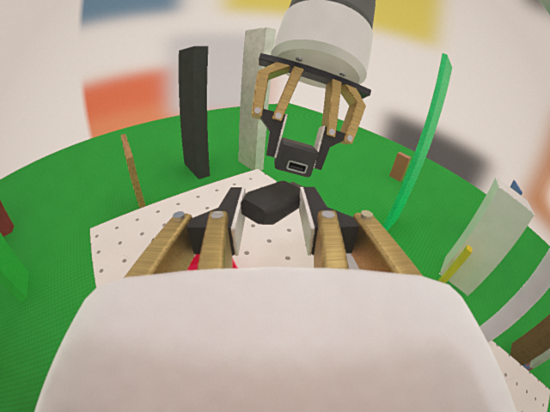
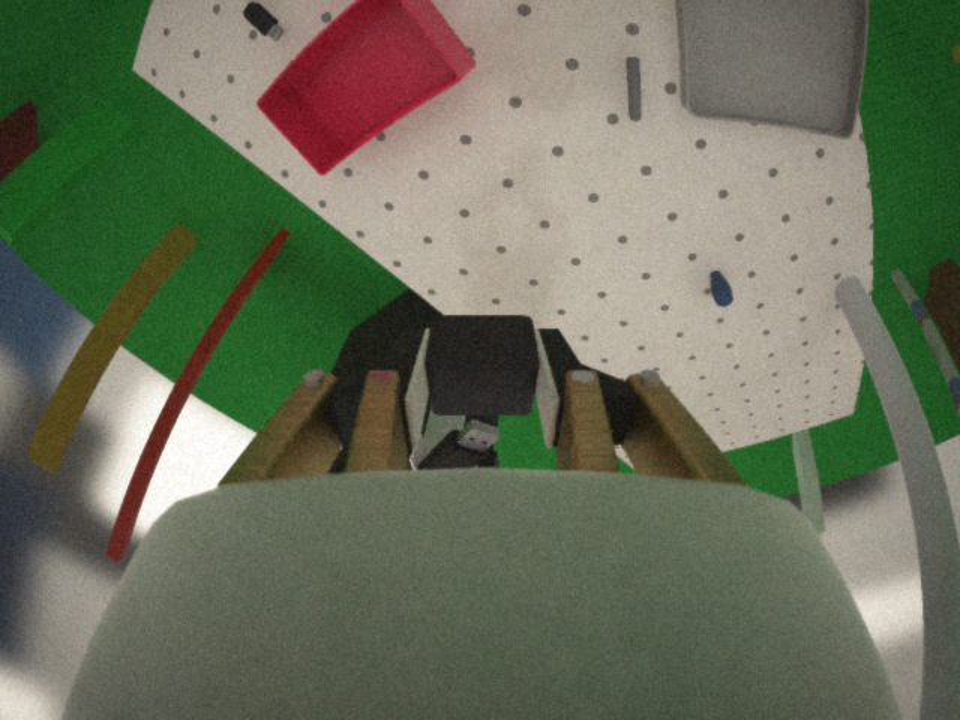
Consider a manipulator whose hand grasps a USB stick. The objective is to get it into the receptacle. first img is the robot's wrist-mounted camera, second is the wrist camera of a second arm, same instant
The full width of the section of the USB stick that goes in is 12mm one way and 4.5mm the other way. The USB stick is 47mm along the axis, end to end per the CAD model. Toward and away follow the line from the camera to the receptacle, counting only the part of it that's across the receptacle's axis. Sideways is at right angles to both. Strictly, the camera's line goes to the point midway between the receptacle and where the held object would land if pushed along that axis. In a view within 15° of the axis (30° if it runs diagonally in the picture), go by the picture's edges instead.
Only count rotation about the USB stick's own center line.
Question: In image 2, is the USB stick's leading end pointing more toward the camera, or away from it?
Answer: Toward
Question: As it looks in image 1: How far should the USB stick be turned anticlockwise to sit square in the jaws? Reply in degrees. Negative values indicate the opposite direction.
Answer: 19
